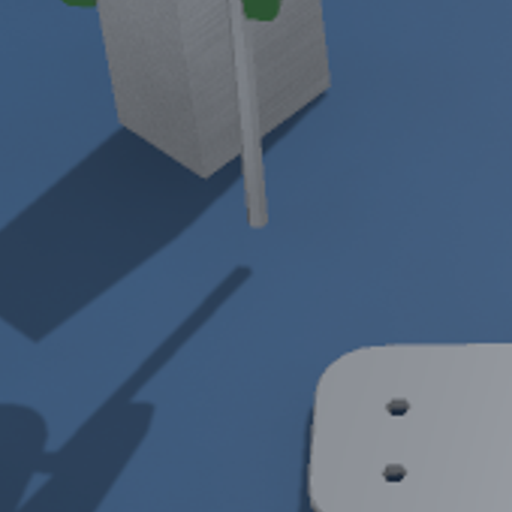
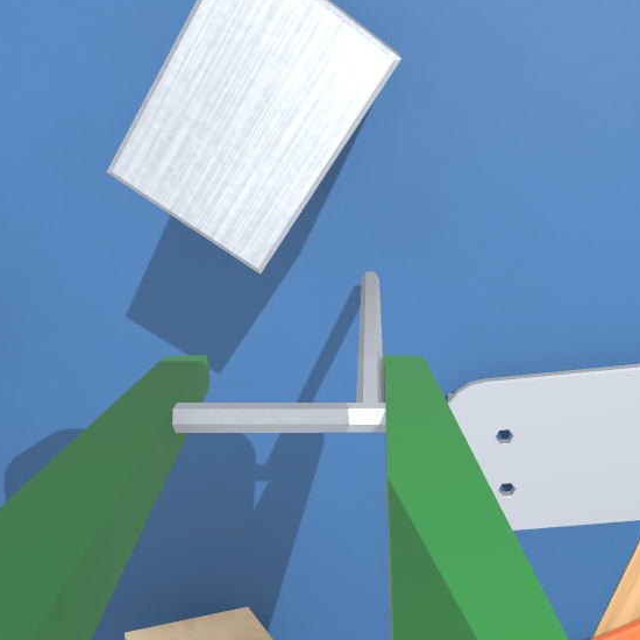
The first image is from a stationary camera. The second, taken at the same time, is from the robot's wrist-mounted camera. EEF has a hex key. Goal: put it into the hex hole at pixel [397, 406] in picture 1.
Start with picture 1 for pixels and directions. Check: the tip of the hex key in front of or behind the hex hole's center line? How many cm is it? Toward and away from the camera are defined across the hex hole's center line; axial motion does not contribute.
behind, 4.00 cm

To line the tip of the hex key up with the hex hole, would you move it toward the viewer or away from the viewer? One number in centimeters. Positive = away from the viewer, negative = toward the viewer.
-4.00

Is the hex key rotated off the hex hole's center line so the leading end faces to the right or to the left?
left

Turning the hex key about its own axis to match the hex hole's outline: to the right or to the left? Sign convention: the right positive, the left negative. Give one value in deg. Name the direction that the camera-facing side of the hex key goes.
7

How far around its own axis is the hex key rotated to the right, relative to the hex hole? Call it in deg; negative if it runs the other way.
-7

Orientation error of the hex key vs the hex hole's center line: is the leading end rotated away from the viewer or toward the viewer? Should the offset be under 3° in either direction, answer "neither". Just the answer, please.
neither

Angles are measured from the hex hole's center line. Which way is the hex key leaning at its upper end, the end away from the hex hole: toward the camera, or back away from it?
Back away from it

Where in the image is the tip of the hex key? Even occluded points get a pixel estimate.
(257, 222)

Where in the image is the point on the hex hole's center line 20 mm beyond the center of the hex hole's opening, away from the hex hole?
(387, 315)

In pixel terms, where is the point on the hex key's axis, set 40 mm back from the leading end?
(239, 25)

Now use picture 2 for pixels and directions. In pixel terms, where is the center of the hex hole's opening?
(504, 437)

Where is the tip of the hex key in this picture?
(370, 279)

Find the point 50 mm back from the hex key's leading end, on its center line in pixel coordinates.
(370, 383)

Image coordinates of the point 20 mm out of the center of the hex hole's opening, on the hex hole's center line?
(519, 491)

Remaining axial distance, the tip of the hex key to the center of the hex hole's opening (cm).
0.22 cm

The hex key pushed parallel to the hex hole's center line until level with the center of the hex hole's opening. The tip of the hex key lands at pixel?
(370, 275)

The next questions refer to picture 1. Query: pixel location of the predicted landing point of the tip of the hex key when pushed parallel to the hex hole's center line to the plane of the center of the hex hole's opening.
(259, 232)

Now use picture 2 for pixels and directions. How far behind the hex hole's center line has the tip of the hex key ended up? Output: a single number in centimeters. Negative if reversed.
-3.83
